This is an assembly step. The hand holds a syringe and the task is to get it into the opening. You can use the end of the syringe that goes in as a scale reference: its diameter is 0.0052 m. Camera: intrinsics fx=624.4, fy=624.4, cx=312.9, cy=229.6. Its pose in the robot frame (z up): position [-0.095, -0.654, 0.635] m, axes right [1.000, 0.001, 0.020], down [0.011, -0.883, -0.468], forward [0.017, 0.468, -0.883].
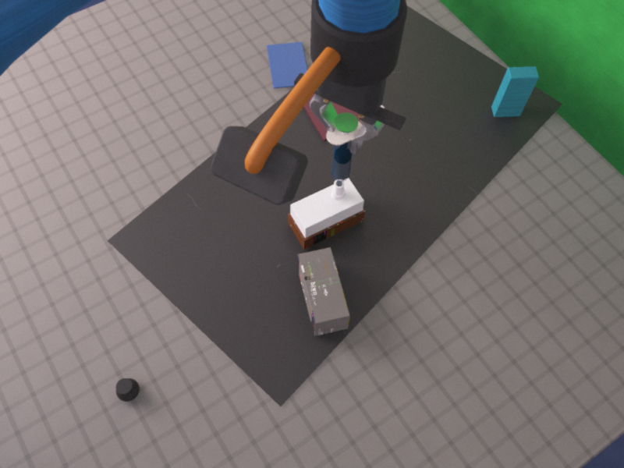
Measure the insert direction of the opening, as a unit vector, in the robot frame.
[0.00, 0.00, -1.00]
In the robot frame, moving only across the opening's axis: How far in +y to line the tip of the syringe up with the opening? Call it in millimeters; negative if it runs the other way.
1
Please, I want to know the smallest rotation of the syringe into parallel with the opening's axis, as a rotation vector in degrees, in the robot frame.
[0, 0, 0]
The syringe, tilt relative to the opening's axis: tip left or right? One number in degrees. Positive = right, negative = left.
0
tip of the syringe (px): x=339, y=183
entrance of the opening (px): x=339, y=183
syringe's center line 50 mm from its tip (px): x=342, y=156
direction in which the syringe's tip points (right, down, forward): [-0.02, 0.47, 0.88]
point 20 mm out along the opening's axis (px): x=340, y=173
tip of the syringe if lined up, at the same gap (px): x=339, y=182
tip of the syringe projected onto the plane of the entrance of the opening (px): x=339, y=184
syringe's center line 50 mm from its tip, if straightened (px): x=342, y=156
